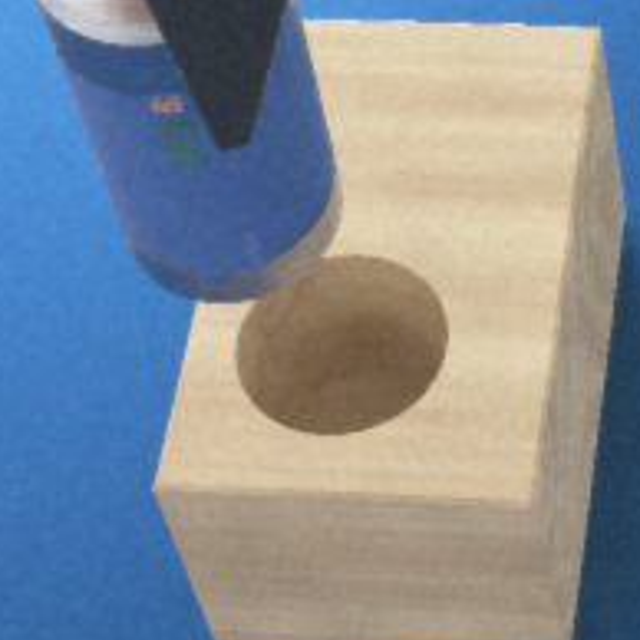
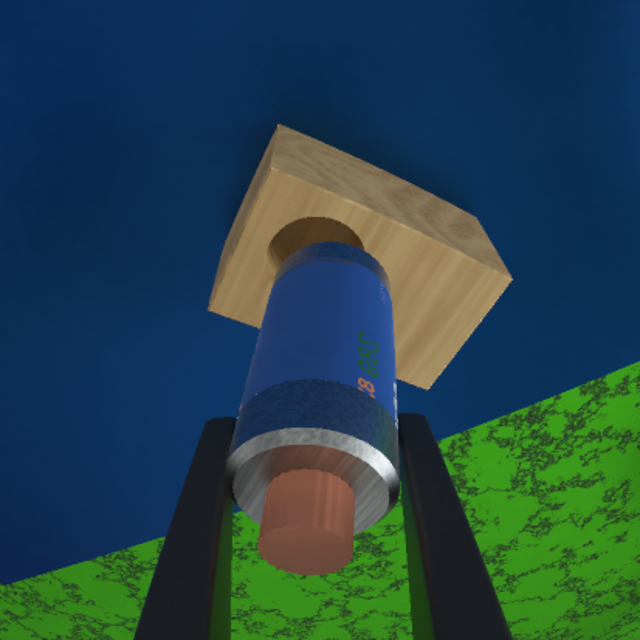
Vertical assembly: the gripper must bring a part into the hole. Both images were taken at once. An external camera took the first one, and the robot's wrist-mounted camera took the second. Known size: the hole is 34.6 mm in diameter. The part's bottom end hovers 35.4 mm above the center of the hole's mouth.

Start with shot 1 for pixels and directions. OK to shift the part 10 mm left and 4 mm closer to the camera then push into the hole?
Not yet. That move goes the wrong way. Tilt the part's back end 5° farther from the camera, pivoting on its leading end. Shift the part 10 mm right and 4 mm closer to the camera. Then push it straight in.
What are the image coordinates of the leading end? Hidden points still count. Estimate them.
(235, 214)
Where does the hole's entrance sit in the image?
(341, 343)
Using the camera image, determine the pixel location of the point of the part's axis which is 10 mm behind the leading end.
(224, 179)
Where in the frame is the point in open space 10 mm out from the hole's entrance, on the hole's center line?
(331, 308)
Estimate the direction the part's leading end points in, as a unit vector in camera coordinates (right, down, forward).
[0.05, 0.56, 0.83]
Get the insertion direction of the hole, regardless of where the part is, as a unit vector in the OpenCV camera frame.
[0.08, 0.63, 0.77]
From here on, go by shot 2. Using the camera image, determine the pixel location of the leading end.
(332, 290)
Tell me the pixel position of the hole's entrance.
(315, 262)
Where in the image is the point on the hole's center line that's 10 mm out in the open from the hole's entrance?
(316, 276)
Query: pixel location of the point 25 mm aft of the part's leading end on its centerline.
(326, 344)
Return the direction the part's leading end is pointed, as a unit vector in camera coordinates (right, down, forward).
[0.06, -0.68, 0.73]
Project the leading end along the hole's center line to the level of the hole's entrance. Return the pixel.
(328, 236)
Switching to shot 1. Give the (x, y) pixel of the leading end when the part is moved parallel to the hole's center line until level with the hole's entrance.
(275, 342)
